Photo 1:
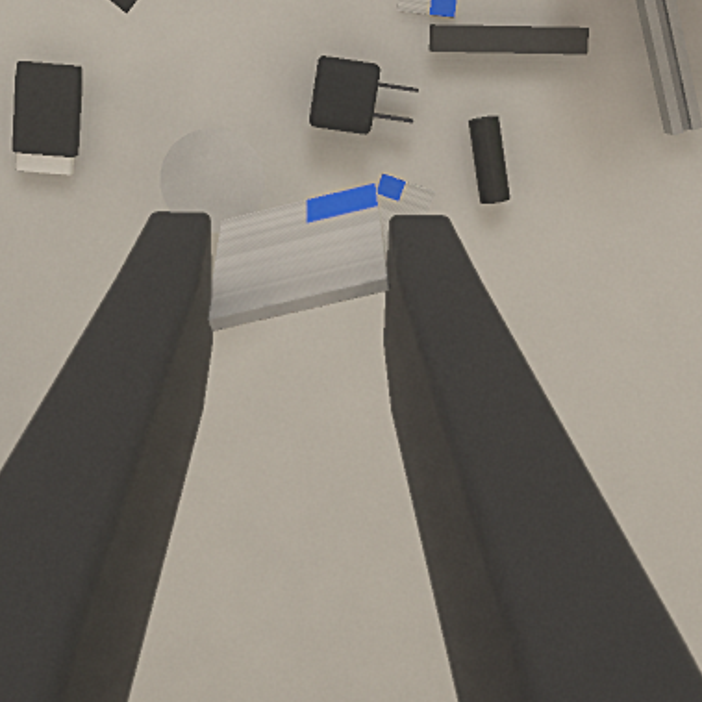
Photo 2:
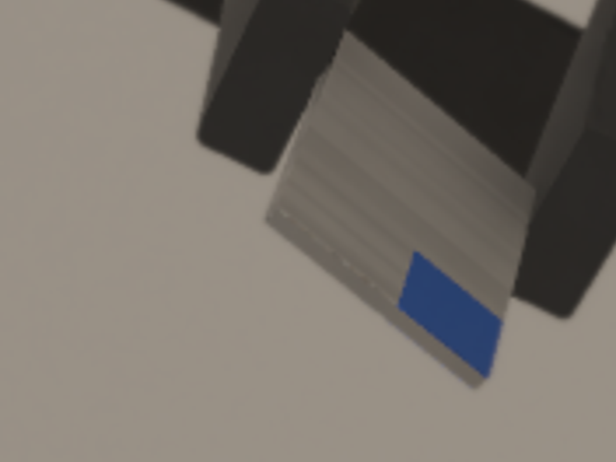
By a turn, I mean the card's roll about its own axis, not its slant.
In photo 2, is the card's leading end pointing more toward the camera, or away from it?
toward
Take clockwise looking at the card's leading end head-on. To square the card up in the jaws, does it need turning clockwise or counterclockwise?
counterclockwise
